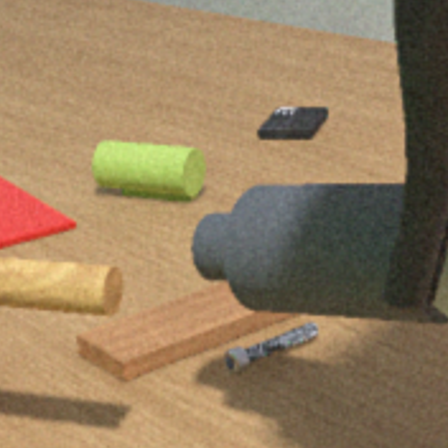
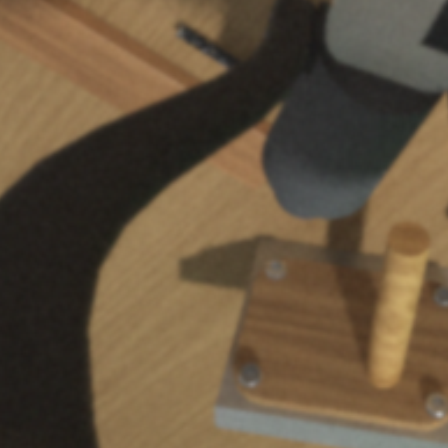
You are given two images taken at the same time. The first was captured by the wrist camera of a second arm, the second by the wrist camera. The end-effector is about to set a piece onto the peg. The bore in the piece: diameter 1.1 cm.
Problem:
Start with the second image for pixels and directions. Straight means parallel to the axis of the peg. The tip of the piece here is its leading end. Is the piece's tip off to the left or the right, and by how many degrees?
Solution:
The left, 15°
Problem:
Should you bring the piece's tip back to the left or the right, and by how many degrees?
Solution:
The right, 15°
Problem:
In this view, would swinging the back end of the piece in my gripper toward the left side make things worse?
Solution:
No
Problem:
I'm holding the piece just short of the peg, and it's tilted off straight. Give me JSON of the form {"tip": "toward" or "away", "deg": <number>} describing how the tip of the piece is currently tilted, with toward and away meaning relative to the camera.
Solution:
{"tip": "away", "deg": 9}
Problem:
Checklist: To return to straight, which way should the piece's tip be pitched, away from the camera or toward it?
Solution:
The tip should be pitched 9° toward the camera.
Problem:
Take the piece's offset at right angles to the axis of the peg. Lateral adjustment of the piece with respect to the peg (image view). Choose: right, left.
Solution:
Right
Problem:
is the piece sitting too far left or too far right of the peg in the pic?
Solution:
too far left
